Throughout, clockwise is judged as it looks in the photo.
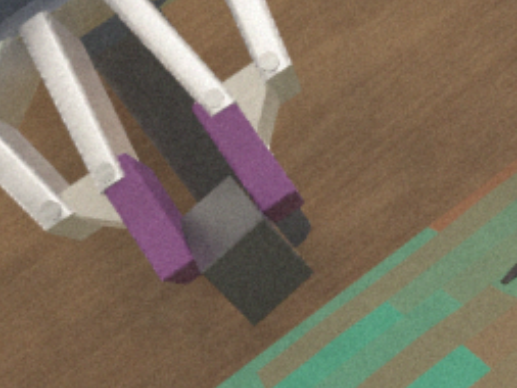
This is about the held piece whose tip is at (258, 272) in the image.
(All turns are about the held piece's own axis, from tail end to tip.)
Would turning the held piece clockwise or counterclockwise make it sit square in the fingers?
clockwise
